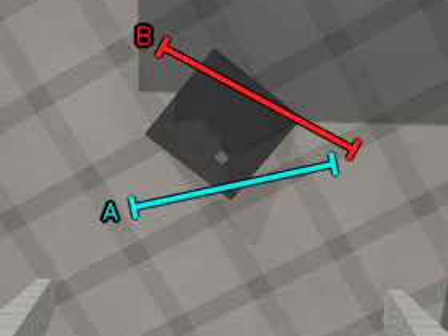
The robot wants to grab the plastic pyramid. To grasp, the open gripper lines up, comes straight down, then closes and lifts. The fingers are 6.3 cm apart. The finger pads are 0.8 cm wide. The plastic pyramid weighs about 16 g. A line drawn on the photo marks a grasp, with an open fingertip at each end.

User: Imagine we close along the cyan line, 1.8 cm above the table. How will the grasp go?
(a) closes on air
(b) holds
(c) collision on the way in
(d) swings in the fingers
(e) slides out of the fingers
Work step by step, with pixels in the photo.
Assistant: Open fingertips: [133, 207] and [333, 164]
Way in: clear.
The fingers overlap it by 0.4 cm from their tips.
They meet a corner or a slope.
That's too steep for friction to hold.
Answer: e
